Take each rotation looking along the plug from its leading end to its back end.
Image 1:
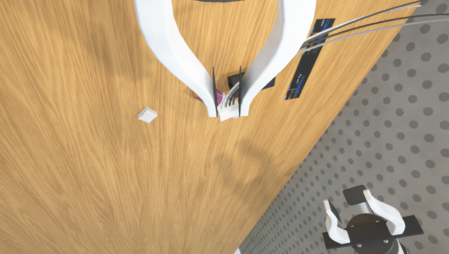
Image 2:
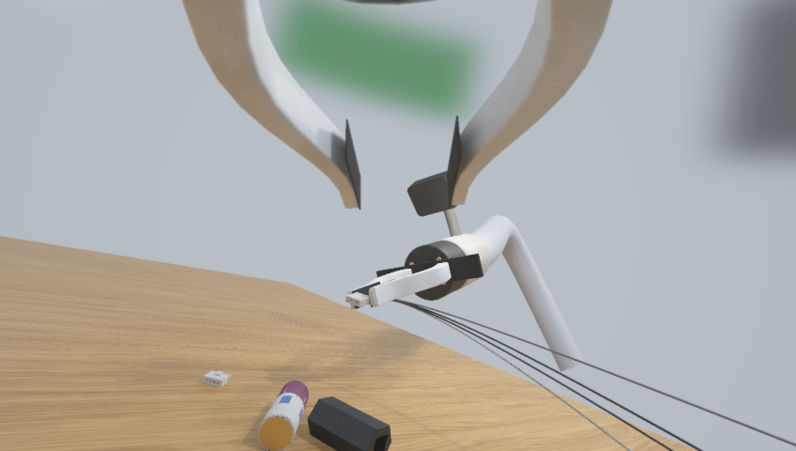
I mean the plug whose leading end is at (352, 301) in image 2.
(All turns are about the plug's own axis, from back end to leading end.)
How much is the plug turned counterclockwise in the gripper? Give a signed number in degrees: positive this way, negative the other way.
-22
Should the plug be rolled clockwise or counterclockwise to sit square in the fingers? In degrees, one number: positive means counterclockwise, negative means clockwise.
22
